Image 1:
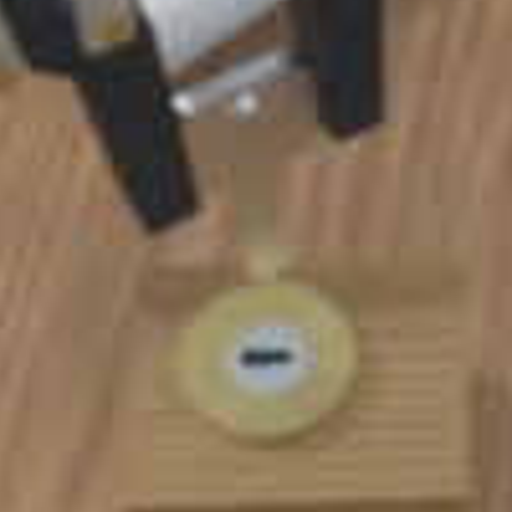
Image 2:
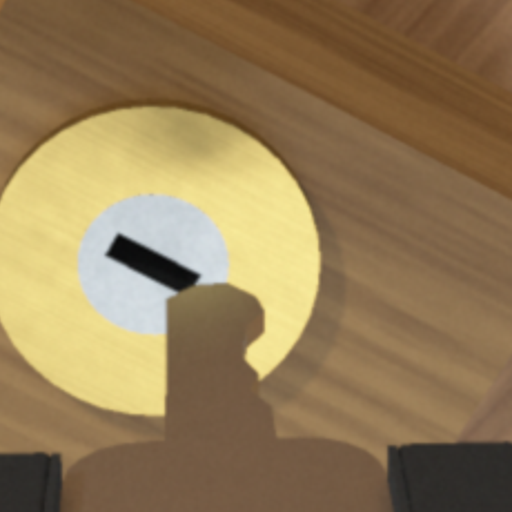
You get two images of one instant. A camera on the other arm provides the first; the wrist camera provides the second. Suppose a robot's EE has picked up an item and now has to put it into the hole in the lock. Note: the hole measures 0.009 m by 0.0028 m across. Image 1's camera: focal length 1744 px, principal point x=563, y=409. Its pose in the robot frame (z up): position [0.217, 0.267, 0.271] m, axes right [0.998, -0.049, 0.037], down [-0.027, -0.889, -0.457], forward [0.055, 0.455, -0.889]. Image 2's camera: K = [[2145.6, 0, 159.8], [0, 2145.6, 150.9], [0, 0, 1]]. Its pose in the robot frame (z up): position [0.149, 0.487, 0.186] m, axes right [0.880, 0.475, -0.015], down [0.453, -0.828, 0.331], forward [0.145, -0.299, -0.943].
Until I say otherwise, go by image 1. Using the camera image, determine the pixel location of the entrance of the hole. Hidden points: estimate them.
x=267, y=358

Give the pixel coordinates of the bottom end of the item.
x=271, y=271

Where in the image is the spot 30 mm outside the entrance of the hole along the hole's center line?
x=246, y=268

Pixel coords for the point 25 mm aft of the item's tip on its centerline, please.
x=256, y=186

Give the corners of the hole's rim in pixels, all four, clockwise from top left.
x=241, y=351, x=292, y=350, x=292, y=364, x=241, y=365

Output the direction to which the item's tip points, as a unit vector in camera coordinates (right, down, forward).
[-0.05, 0.46, 0.89]

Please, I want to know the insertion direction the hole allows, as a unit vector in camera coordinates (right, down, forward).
[-0.04, 0.46, 0.89]

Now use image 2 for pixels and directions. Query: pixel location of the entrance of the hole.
x=153, y=265

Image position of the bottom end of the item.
x=214, y=294

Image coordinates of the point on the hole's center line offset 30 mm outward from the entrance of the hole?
x=146, y=406

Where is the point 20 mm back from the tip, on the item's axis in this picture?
x=219, y=398

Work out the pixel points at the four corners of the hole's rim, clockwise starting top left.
x=117, y=231, x=202, y=274, x=188, y=298, x=104, y=255

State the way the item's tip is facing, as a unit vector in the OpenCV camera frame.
[0.00, -0.34, 0.94]

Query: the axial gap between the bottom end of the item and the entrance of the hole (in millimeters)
18

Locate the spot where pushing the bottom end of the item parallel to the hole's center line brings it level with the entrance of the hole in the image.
x=212, y=218

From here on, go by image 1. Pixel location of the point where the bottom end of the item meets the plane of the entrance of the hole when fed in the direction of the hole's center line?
x=283, y=324

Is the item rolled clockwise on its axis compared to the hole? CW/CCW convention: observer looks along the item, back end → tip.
no

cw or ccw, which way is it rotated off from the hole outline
ccw

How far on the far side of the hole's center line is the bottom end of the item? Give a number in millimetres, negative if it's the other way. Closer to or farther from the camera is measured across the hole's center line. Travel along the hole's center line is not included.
6

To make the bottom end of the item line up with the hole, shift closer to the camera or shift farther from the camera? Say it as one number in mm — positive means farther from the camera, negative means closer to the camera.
-6

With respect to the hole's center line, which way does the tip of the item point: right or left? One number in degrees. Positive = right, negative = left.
-1

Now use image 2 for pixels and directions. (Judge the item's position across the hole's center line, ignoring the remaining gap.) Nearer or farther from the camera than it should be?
nearer

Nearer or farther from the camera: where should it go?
farther
